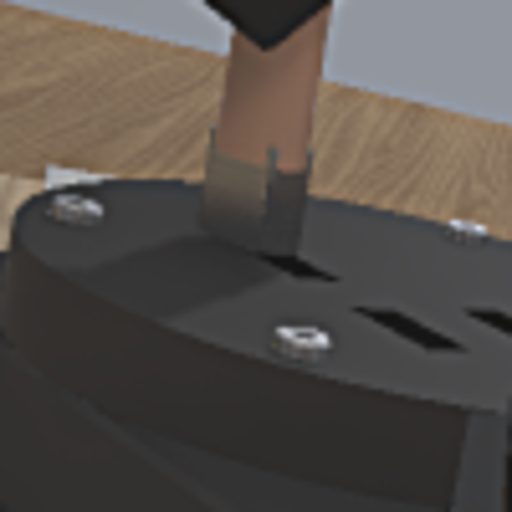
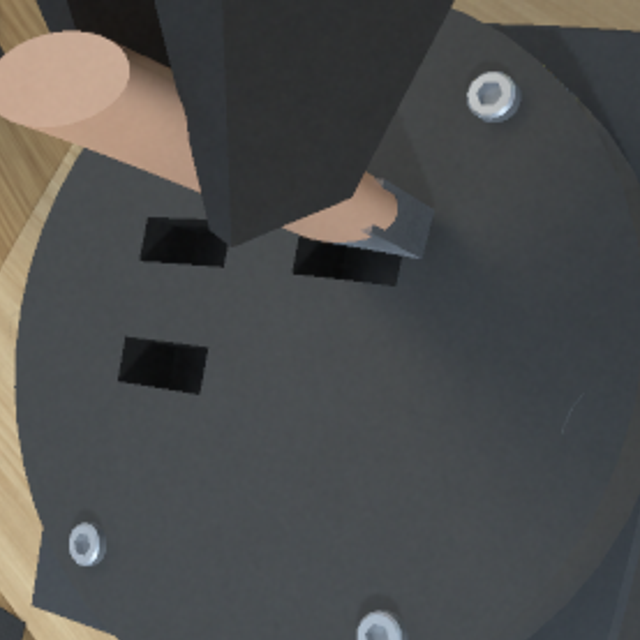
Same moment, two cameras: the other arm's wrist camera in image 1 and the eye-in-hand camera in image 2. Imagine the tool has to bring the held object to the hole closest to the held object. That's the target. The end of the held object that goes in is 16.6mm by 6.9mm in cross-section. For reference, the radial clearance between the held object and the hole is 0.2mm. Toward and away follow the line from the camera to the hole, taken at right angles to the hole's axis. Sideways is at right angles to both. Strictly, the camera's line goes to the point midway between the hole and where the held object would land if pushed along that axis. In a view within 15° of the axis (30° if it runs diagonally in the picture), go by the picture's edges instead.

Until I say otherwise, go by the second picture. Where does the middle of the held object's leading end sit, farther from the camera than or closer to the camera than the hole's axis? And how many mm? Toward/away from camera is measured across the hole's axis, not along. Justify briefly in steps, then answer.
The second picture: tip at (375, 226), hole at (347, 254)
The first picture: tip at (246, 241), hole at (285, 261)
Let g be the gap along the axis, d the offset away from the second picture's camera, and s the offset downward in the second picture
s ≈ -5.2 mm
In the second picture it looks -1.9 mm out along the axis: 0.57 g + 0.82 d + 0.02 s = -1.9
In the first picture it looks 1.6 mm out along the axis: 0.97 g - 0.21 d + 0.08 s = 1.6
Solving: g = 1.4 mm, d = -3.2 mm
Answer: Closer, 3.2 mm

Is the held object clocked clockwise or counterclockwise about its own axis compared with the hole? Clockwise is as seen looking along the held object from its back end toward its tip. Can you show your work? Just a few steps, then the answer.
Across its tip, its midline runs from (369, 249) to (381, 203)
Matched to the hole, that would run from (370, 249) to (379, 203)
So it's rolled about 3° clockwise
Answer: Clockwise

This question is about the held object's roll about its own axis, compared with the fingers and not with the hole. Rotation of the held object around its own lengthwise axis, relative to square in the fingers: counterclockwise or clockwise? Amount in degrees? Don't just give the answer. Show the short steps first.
Across its tip, its midline runs from (369, 249) to (381, 203)
Square in the fingers, that would run from (361, 245) to (389, 207)
So it's rolled about 25° counterclockwise
Answer: Counterclockwise, 25°

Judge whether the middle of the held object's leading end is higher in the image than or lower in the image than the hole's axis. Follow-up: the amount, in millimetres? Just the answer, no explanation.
Higher, 5.2 mm

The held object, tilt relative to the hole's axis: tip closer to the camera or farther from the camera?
Farther

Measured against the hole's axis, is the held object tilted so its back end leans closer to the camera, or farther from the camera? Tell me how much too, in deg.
Closer, 3°
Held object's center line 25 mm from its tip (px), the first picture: (274, 66)
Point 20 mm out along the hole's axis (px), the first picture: (313, 124)
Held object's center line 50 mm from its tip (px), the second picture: (136, 112)
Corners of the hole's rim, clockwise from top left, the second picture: (301, 225), (406, 234), (396, 286), (291, 274)
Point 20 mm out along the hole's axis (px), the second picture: (259, 219)
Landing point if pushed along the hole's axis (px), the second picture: (380, 228)
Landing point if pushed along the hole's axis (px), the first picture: (244, 250)

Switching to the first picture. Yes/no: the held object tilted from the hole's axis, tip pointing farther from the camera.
No

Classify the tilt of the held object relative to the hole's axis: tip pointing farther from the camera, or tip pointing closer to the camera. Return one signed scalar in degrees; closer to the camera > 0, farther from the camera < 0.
3
